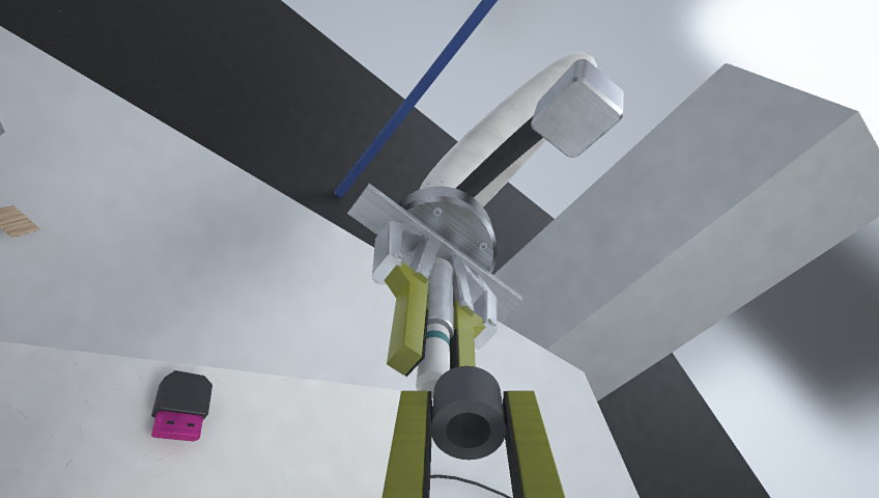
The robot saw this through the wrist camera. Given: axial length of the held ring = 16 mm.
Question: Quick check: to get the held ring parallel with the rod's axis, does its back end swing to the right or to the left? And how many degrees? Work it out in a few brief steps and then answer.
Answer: Leading end at (467, 393)
10 mm back along its center line: (467, 415)
If it were straight, that would be at (468, 416)
The difference has a component of 0.7 px to the left
At about 3.4 px/mm, that's 0.7 / 3.4 = 0.2 mm
Its back end leans asin(0.2 / 10) = 1° that way, so its leading end points to the right
So: Right, 1°
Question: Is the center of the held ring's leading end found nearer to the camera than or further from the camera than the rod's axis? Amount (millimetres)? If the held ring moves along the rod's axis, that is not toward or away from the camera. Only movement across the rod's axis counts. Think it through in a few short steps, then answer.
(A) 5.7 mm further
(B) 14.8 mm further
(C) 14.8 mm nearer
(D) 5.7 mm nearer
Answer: Leading end at (467, 393), rod at (432, 389)
Gap along the axis ≈ 9.0 mm
Pushed straight on, it lands at (465, 375)
Its miss has a component of 13.8 px nearer to the camera
Scale that way ≈ 2.42 px/mm
Offset = 13.8 / 2.42 = 5.7 mm
So: D
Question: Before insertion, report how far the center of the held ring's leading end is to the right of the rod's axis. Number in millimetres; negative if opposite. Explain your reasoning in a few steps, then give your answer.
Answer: Leading end at (467, 393), rod at (432, 389)
Gap along the axis ≈ 9.0 mm
Pushed straight on, it lands at (465, 375)
Its miss has a component of 33.3 px to the right
Scale that way ≈ 2.96 px/mm
Offset = 33.3 / 2.96 = 11.2 mm
So: 11.2
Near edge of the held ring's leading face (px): (467, 365)
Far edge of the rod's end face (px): (432, 398)
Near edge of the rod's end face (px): (432, 379)
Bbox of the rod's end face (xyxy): [421, 379, 443, 398]
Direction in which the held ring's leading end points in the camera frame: [0.04, -0.34, 0.94]
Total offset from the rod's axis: 12.6 mm
